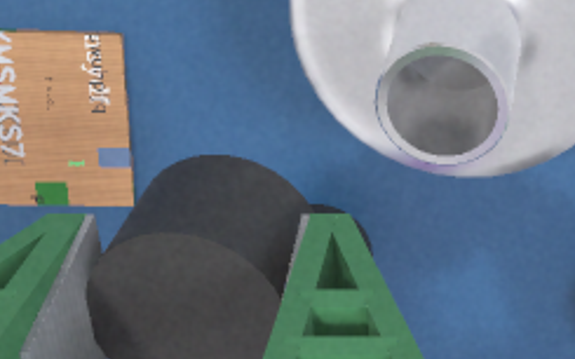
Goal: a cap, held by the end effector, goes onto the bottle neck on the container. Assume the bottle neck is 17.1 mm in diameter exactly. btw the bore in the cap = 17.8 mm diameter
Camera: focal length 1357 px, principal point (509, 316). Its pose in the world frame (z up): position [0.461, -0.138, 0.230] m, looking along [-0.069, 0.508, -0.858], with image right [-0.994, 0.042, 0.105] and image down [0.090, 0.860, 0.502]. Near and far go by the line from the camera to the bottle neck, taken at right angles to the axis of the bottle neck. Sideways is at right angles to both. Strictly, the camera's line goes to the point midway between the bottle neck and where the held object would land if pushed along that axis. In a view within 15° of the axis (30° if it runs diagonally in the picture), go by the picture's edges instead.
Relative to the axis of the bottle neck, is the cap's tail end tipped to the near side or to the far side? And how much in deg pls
near side, 1 deg
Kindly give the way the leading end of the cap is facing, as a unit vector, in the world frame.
[-0.21, -0.06, -0.98]
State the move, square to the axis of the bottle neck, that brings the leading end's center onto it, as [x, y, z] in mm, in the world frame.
[-21.9, -5.0, 4.5]
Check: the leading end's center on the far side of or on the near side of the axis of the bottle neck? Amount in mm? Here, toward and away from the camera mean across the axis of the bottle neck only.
far side, 13 mm
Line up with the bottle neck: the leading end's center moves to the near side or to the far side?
near side
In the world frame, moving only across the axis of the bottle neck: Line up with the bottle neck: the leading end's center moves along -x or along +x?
-x
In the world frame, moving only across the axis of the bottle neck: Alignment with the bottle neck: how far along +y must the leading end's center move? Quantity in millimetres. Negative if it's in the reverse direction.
-5
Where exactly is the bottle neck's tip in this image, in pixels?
(442, 107)
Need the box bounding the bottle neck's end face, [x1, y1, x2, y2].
[374, 43, 509, 166]
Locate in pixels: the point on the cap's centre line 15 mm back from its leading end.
(193, 310)
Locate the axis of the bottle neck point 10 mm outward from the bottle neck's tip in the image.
(432, 145)
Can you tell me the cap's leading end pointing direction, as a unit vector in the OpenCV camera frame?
[0.10, -0.56, 0.82]
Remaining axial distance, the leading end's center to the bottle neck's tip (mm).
22 mm
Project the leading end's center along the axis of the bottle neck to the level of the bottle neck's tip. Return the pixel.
(272, 144)
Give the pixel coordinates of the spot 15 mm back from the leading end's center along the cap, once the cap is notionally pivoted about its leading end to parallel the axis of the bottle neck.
(198, 314)
